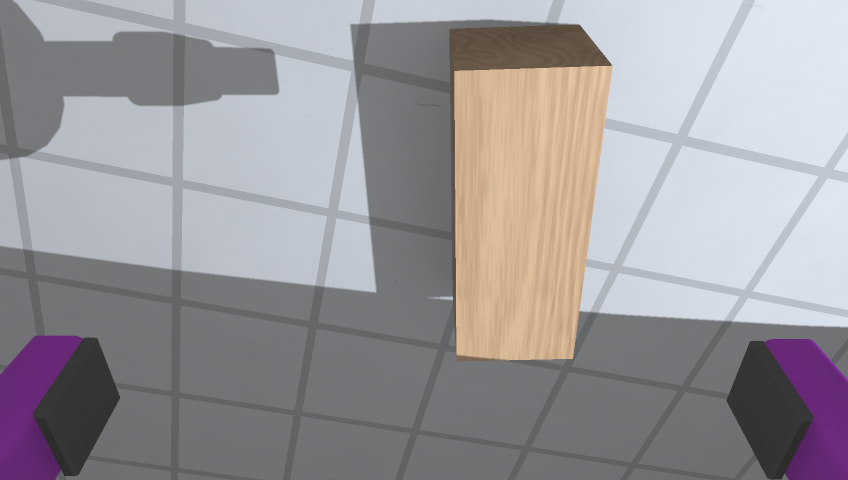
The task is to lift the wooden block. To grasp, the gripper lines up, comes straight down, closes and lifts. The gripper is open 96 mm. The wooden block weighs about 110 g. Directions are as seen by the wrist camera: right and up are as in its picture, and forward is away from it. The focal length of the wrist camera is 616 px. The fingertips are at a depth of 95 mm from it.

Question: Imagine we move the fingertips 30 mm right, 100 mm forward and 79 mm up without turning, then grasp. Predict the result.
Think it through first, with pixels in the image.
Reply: Open fingertips: [365, 52] and [670, 54]
Their height above the table: 9 mm
Way in: clear.
The fingers overlap it by 33 mm from their tips.
Width at the pads: 41 mm
Once gripped, the pads press on it head-on.
Weight: about 110 g
Center of mass: [514, 202], 50 mm horizontally from the middle of where it's gripped
The pads can hold that.
Answer: It's held firmly, and lifts cleanly.
